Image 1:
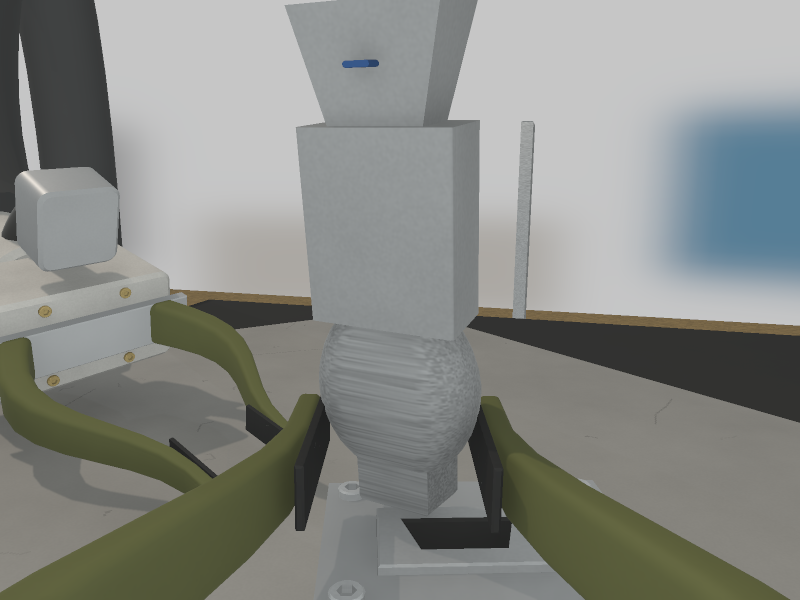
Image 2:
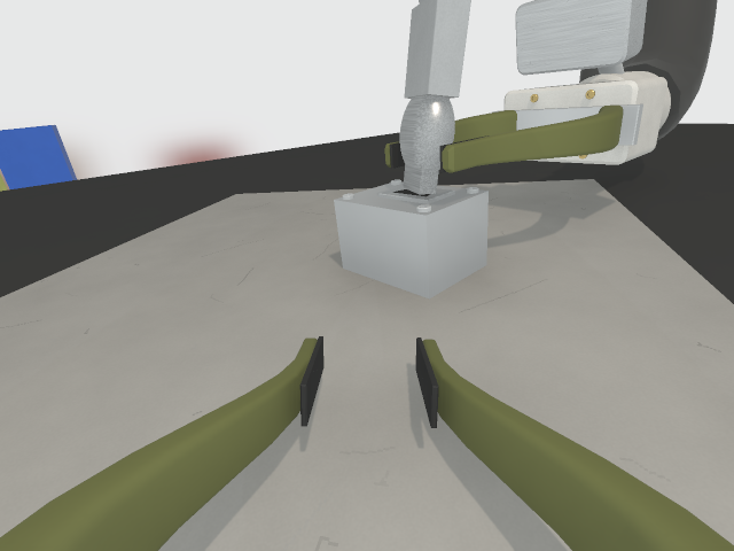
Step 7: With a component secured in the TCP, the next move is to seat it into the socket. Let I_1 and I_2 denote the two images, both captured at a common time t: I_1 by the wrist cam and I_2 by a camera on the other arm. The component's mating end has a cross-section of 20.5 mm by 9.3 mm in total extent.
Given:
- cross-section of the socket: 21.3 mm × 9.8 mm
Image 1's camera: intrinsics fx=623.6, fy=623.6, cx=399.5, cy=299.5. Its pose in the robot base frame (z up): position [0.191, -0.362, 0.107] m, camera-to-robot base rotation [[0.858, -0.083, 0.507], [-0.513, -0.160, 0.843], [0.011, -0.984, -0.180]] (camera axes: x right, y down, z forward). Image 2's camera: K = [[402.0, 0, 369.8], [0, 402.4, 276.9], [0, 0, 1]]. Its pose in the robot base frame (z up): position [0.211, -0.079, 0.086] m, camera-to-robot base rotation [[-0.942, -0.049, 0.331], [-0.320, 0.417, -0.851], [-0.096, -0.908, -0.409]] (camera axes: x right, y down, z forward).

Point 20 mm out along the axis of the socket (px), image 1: [463, 435]
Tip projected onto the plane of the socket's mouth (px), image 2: [420, 198]
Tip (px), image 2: [420, 191]
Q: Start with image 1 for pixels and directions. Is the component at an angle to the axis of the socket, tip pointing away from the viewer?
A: Yes
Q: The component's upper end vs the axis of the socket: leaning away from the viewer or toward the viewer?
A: Toward
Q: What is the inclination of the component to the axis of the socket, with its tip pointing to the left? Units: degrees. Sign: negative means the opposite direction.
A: -2.1
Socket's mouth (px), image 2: [415, 191]
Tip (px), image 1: [402, 494]
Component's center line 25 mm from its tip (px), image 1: [398, 386]
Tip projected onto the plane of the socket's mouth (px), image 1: [402, 509]
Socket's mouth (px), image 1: [460, 532]
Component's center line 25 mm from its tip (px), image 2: [426, 133]
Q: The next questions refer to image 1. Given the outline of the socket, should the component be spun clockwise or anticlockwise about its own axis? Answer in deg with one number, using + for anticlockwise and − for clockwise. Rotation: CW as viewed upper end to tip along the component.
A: 27.7
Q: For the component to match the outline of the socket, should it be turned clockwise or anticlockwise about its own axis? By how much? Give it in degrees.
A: 27.7° anticlockwise
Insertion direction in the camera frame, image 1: [-0.01, 0.98, 0.18]
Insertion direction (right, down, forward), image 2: [0.10, 0.91, 0.41]
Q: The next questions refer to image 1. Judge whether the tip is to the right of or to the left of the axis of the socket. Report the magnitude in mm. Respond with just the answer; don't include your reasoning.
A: 12 mm left
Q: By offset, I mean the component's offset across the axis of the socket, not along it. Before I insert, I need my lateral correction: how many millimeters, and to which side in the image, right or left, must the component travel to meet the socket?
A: 12 mm, right
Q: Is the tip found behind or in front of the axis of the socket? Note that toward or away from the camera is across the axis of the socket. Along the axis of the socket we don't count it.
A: Behind
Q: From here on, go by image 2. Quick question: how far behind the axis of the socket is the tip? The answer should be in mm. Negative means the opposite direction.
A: -14
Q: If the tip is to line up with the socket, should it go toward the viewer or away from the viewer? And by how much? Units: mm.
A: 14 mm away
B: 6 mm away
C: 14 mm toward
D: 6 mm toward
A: A
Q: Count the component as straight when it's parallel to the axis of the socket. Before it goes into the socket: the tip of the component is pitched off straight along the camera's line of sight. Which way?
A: Toward the lens
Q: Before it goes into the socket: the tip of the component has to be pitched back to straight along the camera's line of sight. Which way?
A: Away from the lens
